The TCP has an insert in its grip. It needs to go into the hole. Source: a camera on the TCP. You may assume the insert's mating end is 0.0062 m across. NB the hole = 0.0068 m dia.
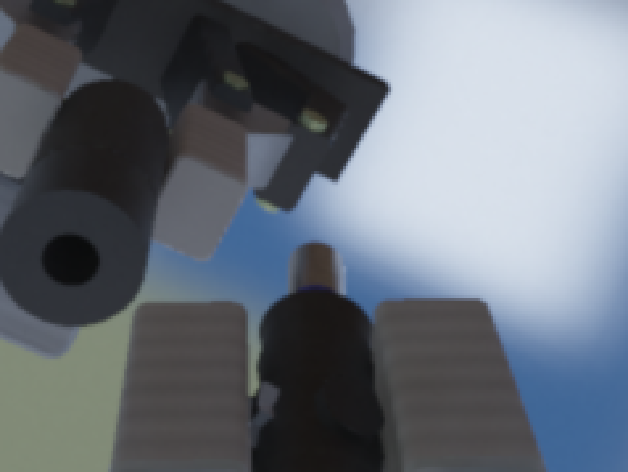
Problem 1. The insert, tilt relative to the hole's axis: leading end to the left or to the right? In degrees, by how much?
right, 3 degrees
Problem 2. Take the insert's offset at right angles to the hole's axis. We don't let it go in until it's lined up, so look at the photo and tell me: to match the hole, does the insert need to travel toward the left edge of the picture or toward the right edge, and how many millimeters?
Toward the left edge, 27.8 mm
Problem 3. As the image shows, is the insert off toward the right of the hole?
Yes
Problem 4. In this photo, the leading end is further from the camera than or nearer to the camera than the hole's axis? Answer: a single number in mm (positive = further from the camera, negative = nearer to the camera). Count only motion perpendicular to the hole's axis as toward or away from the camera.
-3.2
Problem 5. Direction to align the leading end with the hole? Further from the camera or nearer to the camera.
further
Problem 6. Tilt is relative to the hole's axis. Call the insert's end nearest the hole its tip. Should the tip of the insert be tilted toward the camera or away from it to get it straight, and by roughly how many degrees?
Away from the camera, 9°
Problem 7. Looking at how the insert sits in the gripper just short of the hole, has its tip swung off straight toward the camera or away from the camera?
Its tip has swung 9° toward the camera.
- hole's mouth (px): [70, 260]
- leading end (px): [315, 262]
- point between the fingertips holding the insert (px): [310, 355]
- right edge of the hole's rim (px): [100, 262]
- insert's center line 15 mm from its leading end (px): [316, 361]
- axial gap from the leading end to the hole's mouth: 1.4 mm
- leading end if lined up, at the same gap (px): [68, 266]
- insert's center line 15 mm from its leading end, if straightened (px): [326, 343]
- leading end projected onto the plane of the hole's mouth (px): [314, 256]
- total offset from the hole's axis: 27.9 mm
